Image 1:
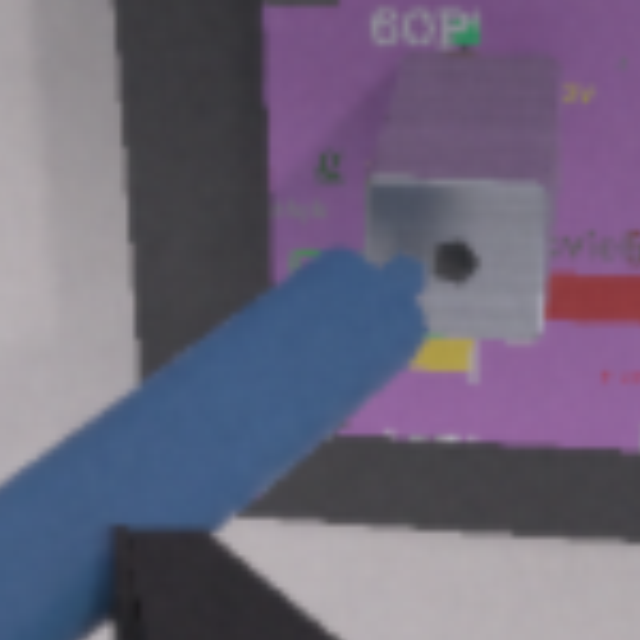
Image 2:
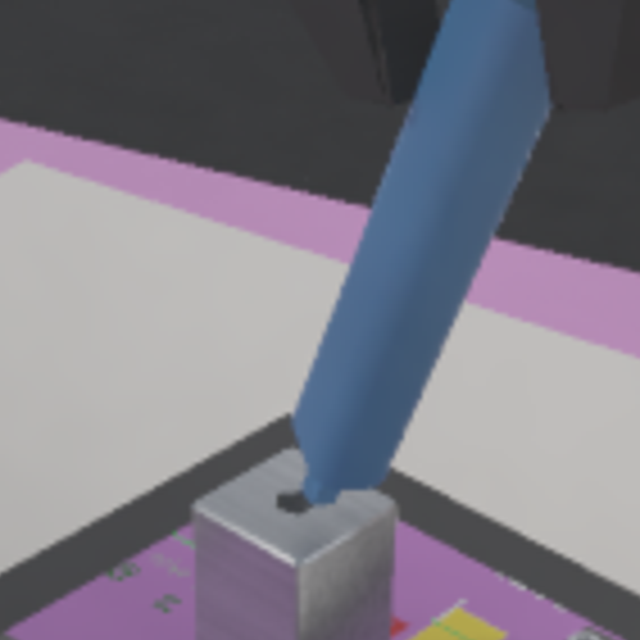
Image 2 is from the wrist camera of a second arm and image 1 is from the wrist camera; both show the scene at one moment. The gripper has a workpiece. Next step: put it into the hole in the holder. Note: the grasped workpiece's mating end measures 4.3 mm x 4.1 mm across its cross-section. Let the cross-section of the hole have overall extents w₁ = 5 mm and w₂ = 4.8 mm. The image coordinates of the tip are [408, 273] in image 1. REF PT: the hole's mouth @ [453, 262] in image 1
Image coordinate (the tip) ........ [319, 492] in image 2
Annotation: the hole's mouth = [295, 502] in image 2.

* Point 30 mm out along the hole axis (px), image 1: [417, 430]
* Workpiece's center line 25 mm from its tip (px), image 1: [270, 384]
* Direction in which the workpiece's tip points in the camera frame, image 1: [0.61, -0.30, 0.73]
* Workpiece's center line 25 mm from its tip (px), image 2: [380, 346]
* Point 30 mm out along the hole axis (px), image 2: [299, 270]
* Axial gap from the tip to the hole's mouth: 3.4 mm
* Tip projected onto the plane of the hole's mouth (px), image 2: [318, 517]
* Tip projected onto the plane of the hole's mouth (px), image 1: [413, 257]
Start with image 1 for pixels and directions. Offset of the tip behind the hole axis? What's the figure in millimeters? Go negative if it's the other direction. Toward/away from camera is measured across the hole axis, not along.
0.4
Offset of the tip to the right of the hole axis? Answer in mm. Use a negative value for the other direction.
-3.9
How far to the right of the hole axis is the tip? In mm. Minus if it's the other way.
-3.9
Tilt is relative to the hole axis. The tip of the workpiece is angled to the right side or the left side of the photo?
It is angled to the right side.
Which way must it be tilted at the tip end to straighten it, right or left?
left
